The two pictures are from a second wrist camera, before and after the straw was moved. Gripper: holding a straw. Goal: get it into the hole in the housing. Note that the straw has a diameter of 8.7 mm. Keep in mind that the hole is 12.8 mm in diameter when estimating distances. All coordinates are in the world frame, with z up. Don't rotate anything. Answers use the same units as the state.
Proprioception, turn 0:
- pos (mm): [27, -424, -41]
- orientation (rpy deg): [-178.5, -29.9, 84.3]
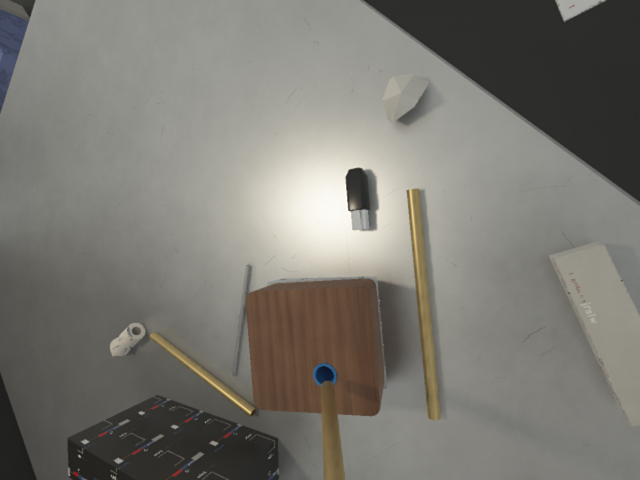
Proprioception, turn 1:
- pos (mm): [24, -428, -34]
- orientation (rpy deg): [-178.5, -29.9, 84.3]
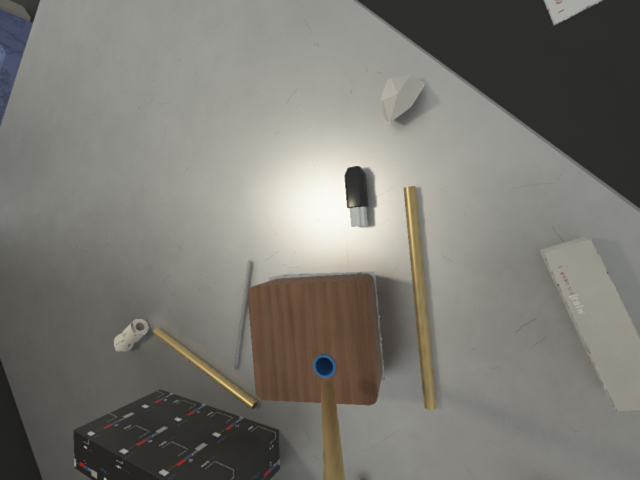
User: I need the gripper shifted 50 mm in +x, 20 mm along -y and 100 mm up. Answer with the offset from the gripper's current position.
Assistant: [50, -20, 100]
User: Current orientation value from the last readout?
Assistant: [-178.5, -29.9, 84.3]
